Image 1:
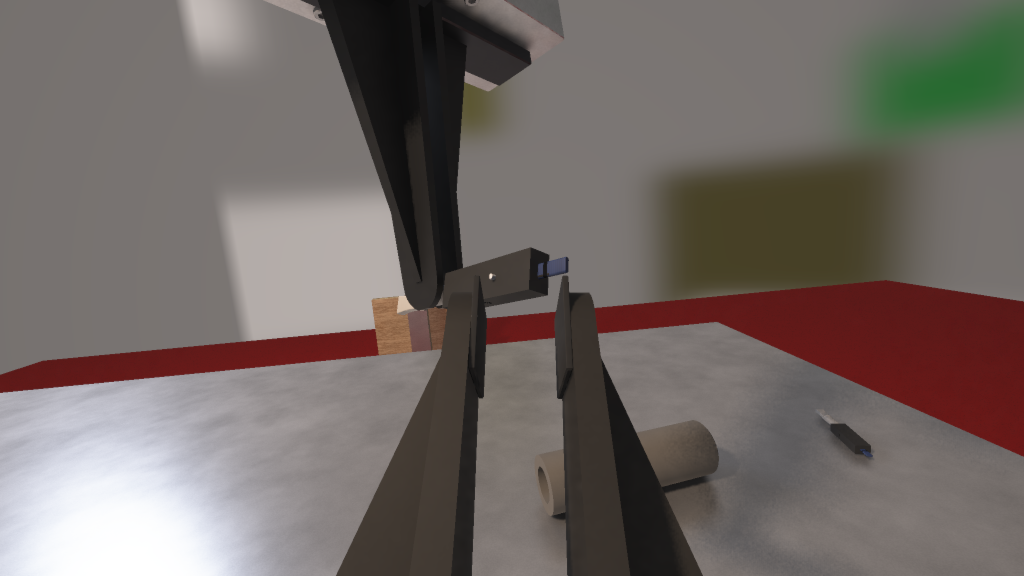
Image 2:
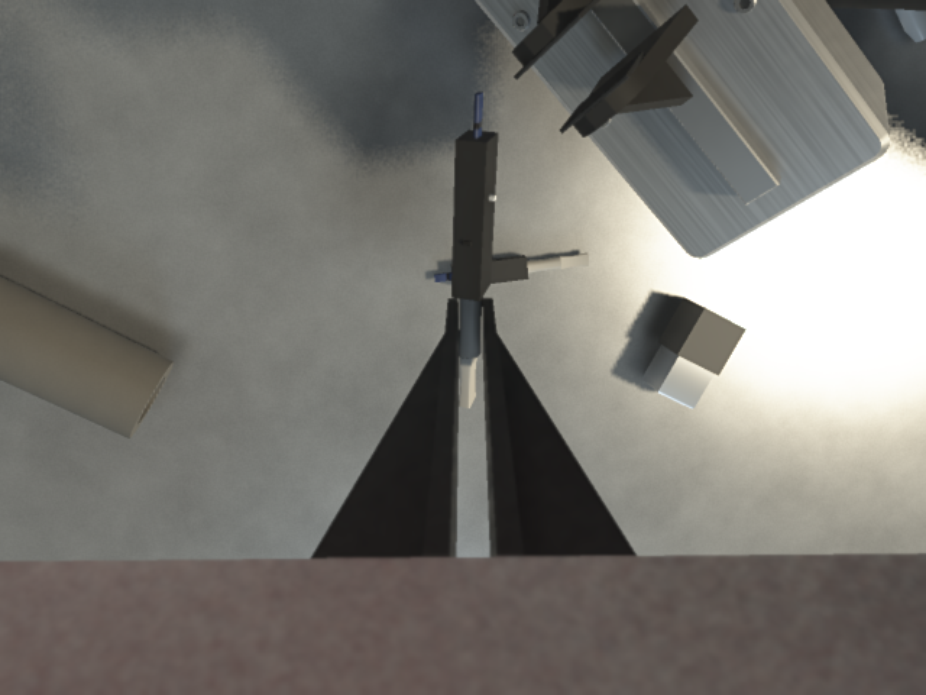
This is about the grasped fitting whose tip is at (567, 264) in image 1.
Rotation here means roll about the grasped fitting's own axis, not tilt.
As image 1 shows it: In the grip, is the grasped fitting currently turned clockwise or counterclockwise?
clockwise

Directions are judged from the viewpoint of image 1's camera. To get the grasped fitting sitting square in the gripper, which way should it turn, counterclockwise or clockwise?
counterclockwise
